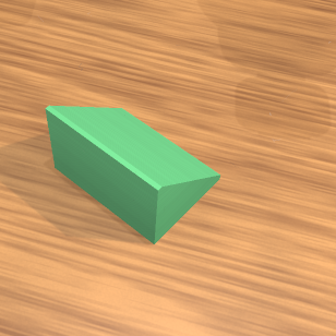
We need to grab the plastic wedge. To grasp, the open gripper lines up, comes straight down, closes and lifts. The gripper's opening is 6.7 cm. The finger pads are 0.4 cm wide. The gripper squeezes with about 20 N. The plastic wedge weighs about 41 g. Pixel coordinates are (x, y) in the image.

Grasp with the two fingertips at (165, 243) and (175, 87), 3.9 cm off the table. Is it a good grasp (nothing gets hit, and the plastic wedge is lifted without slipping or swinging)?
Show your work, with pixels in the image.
Way in: clear.
Between the pads: nothing. They close 0.3 cm short of it.
Answer: No
